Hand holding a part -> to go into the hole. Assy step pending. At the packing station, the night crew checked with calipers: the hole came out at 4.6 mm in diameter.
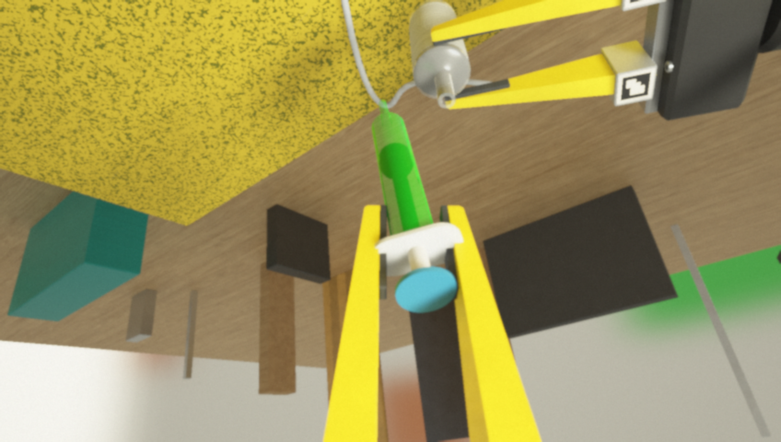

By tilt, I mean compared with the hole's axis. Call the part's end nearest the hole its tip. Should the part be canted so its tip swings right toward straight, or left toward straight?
Right
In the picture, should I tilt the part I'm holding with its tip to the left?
No
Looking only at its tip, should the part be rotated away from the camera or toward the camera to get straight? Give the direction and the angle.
Toward the camera, 3.7°
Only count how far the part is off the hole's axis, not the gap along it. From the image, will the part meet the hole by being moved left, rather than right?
No
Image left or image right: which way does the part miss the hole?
Image left
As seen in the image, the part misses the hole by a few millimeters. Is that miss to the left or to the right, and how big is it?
To the left, 28.3 mm
